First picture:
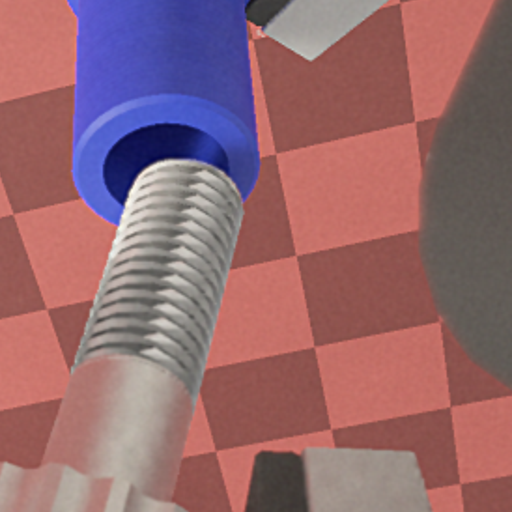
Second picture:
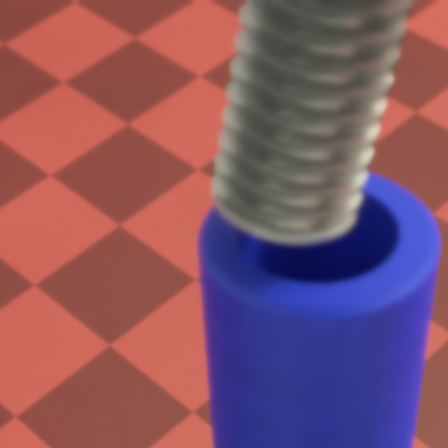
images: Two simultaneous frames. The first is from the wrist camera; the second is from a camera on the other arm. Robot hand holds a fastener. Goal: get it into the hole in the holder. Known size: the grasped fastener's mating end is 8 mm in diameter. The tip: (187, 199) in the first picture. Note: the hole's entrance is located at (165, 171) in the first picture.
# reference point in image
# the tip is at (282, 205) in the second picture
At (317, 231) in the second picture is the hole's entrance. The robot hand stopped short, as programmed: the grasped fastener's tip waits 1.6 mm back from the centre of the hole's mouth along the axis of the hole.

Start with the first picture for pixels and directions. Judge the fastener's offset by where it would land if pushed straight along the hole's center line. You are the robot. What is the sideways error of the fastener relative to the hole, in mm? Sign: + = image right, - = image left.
+1.4 mm

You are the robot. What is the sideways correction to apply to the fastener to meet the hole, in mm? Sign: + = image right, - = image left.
-1.4 mm

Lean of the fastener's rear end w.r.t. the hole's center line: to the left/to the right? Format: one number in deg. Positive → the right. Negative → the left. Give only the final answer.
-12

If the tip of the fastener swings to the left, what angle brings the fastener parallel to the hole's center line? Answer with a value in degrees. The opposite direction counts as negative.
12

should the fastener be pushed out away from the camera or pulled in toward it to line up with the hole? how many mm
pulled in toward the camera, 1.3 mm
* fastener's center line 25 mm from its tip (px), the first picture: (106, 478)
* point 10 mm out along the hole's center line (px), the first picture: (168, 273)
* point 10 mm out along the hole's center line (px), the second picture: (323, 59)
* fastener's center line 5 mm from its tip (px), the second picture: (301, 118)
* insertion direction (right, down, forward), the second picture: [0.05, 0.68, 0.74]
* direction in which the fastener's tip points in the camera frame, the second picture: [-0.14, 0.74, 0.66]
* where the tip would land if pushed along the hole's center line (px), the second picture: (282, 230)
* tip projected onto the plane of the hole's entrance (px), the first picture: (186, 184)

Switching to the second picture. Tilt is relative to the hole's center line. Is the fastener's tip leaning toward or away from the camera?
It's leaning toward the camera.

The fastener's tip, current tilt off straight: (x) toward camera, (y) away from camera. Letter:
x
